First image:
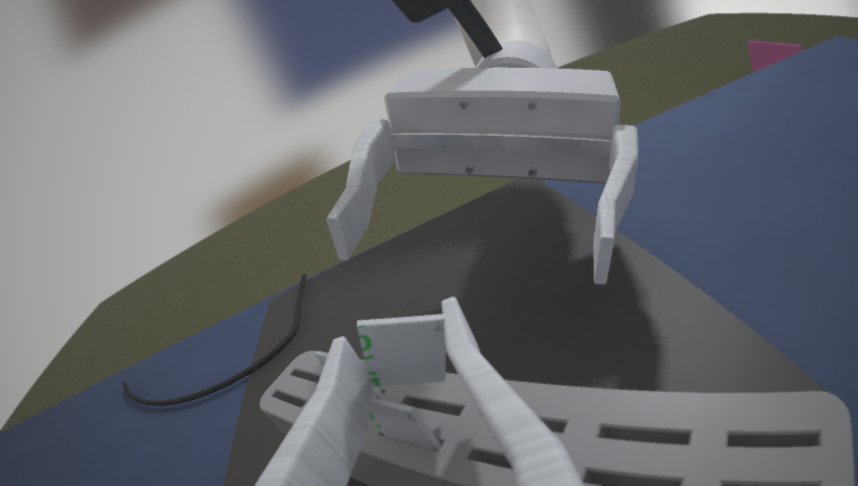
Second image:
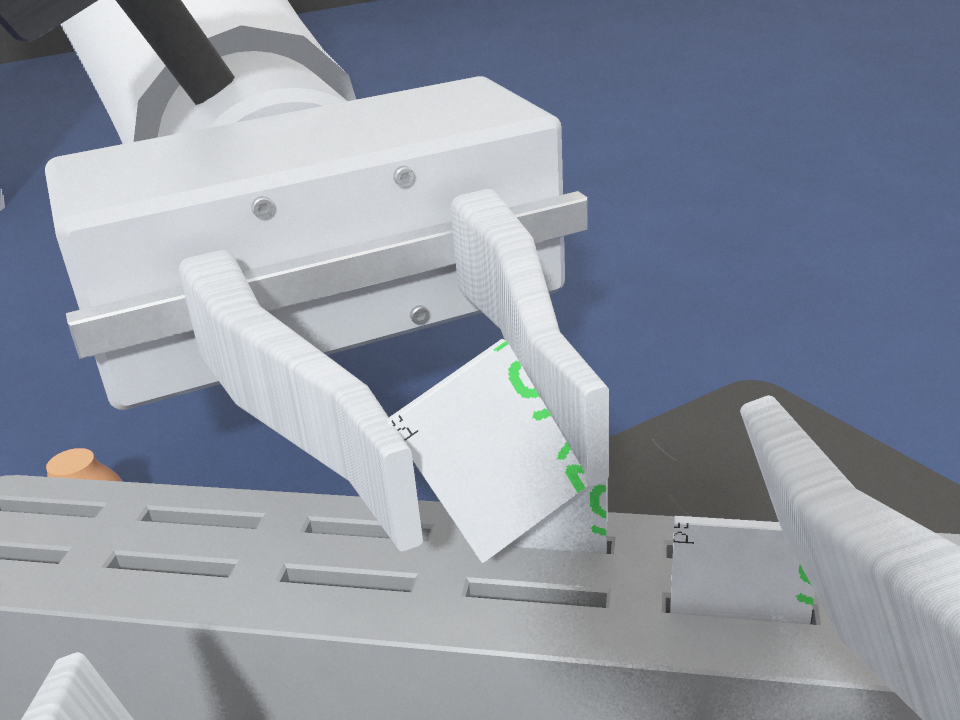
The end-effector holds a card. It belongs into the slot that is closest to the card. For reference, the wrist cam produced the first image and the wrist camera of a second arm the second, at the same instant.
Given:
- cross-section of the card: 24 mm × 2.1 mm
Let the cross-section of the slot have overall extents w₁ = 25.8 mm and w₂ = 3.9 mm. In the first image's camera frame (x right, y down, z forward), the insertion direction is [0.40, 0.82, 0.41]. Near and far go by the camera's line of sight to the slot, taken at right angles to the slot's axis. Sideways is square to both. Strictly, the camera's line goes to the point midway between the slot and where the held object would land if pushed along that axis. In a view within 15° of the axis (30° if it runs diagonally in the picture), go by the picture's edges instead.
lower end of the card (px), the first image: [408, 382]
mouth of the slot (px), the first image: [430, 404]
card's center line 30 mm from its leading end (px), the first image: [401, 324]
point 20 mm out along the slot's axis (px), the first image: [405, 366]
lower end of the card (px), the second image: [535, 521]
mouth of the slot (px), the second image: [535, 592]
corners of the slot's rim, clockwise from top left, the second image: [469, 579], [607, 590], [605, 605], [465, 594]
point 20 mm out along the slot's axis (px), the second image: [531, 506]
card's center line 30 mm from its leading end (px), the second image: [452, 389]
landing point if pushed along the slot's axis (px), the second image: [538, 584]
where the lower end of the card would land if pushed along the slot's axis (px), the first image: [426, 409]
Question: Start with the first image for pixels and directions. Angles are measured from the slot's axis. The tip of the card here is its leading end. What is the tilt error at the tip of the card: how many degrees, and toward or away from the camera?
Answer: 22.1° away from the camera
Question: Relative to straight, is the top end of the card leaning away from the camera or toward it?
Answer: It leans 22.1 degrees toward the camera.
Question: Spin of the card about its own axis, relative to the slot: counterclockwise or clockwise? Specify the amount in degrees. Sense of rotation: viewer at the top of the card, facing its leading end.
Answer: counterclockwise, 33.8 degrees
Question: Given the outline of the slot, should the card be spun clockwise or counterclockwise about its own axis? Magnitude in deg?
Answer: clockwise, 33.8 degrees
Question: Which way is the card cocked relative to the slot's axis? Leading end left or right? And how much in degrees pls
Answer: left, 13.9 degrees
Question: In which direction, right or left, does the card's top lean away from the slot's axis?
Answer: right
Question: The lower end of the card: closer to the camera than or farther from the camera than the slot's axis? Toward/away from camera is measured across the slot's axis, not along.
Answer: closer
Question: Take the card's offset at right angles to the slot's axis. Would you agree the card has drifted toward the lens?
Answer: Yes
